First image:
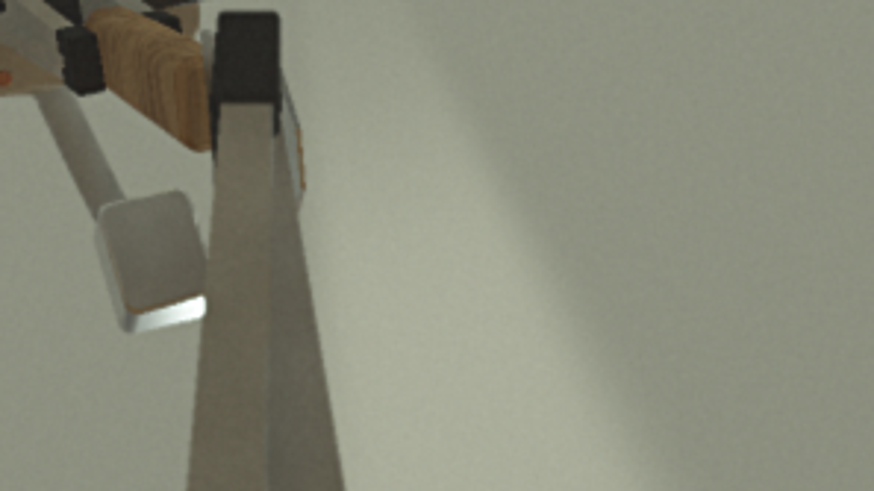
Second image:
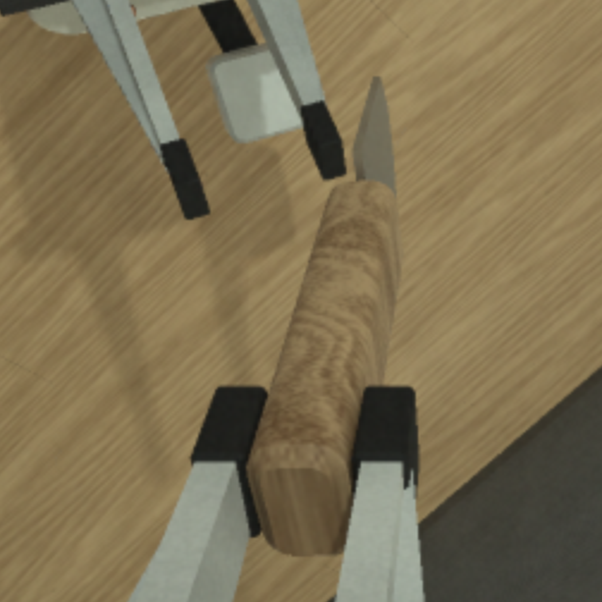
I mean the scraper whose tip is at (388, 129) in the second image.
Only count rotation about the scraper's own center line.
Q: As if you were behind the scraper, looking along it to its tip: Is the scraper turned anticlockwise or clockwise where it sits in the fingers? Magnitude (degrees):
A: anticlockwise, 3°
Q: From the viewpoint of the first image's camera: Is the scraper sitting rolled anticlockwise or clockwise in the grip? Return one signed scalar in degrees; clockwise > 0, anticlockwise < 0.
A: 3
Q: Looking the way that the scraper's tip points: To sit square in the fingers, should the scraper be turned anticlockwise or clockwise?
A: clockwise
